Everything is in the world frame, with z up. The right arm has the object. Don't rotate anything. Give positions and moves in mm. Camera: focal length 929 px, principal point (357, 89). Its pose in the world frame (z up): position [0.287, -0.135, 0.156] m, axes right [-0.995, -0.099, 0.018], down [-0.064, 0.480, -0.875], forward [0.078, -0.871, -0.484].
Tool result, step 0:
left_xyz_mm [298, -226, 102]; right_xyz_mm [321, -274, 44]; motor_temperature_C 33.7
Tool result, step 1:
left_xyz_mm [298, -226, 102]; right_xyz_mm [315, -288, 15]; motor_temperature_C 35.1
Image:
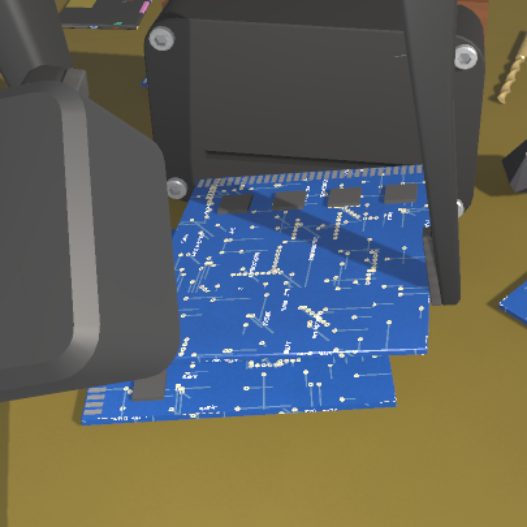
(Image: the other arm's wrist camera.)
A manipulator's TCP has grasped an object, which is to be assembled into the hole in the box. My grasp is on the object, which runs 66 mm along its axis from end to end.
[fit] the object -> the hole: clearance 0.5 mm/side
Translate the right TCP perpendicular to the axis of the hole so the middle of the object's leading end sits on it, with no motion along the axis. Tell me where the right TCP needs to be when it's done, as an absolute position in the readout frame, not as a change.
[314, -288, 14]
